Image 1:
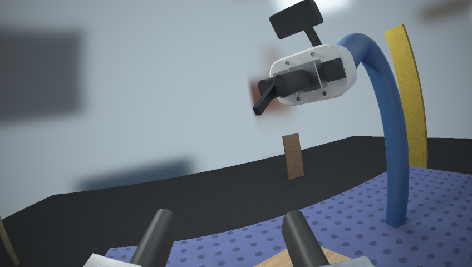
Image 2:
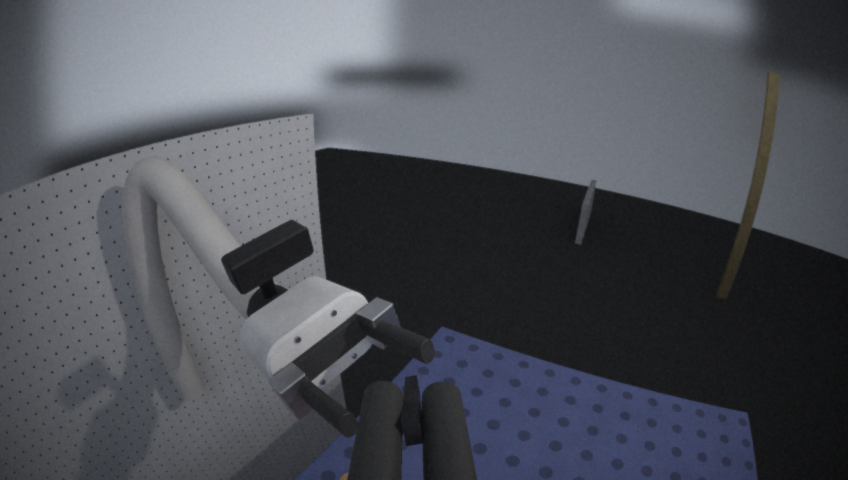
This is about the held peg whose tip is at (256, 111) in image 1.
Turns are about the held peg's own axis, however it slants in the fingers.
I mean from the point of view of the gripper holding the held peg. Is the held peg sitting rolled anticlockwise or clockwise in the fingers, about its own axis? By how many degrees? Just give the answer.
anticlockwise, 11 degrees
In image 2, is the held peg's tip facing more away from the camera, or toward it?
away
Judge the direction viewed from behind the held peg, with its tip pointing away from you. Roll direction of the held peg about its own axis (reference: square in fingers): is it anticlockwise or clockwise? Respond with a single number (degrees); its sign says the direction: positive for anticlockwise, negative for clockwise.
11
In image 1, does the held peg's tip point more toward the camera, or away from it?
toward
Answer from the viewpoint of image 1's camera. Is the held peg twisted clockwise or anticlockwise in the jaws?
clockwise
